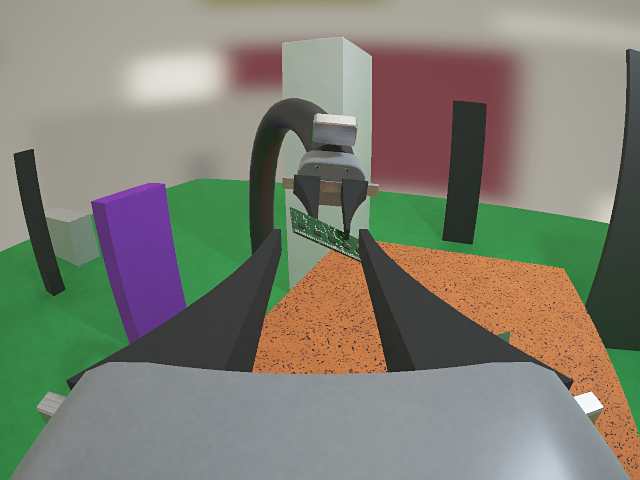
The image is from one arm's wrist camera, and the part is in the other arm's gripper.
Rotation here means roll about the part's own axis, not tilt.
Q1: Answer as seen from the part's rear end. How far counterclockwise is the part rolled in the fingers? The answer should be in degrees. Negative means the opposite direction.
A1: 27
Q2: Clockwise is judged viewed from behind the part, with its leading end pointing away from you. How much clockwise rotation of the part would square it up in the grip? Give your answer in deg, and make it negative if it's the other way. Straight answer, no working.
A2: 27
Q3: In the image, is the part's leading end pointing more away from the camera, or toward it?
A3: Toward
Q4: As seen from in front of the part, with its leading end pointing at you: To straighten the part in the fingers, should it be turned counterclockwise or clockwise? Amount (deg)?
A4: 27 deg counterclockwise
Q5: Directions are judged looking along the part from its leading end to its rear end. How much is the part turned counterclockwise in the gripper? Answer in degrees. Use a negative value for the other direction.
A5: -27
